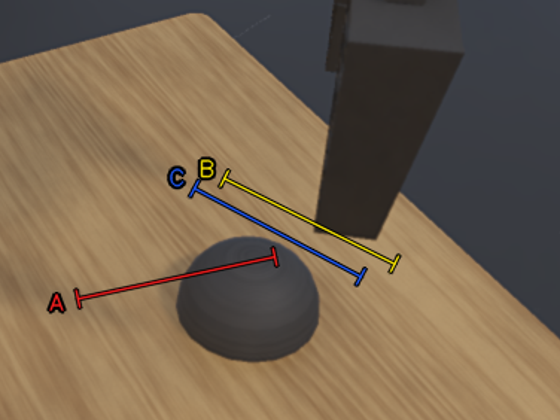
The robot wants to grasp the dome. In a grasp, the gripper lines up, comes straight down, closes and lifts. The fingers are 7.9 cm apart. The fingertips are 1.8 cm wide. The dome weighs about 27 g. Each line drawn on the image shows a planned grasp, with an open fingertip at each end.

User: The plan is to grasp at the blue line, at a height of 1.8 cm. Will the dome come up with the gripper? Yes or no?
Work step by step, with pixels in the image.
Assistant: Open fingertips: [194, 188] and [360, 276]
Way in: clear.
The fingers overlap it by 0.4 cm from their tips.
They only catch its edge, so the first finger pushes it aside.
Answer: No
